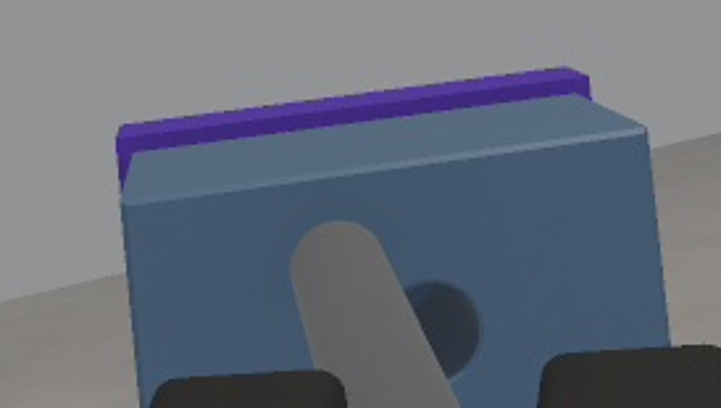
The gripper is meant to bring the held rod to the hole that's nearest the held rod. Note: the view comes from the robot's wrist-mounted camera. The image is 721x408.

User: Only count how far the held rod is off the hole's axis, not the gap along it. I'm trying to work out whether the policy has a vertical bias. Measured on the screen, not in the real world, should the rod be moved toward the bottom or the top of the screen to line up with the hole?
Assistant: Bottom

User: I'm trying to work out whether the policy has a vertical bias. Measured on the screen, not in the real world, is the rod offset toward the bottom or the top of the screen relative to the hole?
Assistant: Top

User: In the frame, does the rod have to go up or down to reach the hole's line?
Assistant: It has to go down in the frame.

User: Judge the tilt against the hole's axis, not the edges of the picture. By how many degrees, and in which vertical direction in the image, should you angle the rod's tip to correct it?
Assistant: 3.3° down

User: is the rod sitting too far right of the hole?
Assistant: no
